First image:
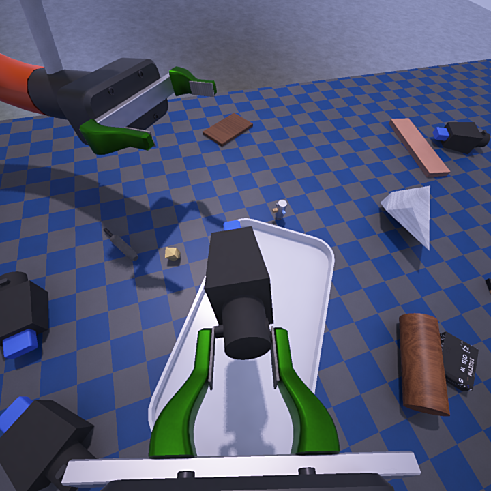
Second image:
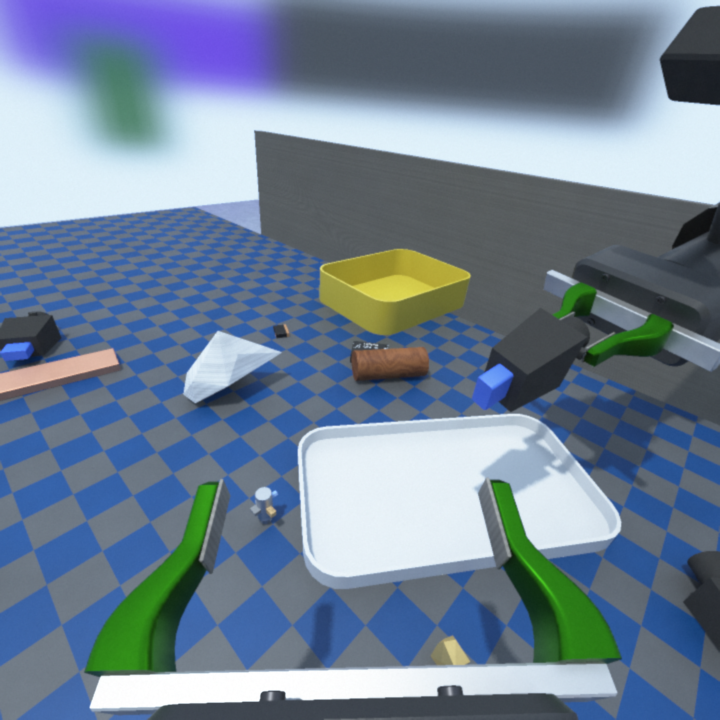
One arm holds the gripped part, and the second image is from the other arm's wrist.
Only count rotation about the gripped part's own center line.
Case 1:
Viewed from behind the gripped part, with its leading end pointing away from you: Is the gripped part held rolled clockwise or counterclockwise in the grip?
Counterclockwise
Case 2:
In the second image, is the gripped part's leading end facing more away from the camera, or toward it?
Toward
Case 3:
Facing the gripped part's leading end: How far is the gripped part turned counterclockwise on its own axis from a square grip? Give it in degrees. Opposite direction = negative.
-9
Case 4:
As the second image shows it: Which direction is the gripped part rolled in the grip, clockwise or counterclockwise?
Clockwise
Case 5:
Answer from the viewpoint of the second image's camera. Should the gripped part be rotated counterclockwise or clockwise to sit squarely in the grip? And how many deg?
9 degrees counterclockwise
